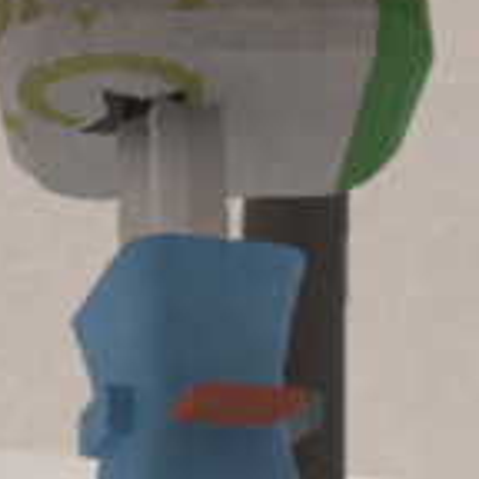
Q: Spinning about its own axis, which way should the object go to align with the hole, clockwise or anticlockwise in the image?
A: It should go anticlockwise.
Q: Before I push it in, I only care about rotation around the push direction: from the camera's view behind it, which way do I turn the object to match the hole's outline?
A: Counterclockwise
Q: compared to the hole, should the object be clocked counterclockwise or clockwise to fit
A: counterclockwise
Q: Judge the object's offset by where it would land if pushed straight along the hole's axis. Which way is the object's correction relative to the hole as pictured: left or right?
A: Left
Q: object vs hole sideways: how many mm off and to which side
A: 2.0 mm, right
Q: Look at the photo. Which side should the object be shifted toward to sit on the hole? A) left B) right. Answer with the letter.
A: A
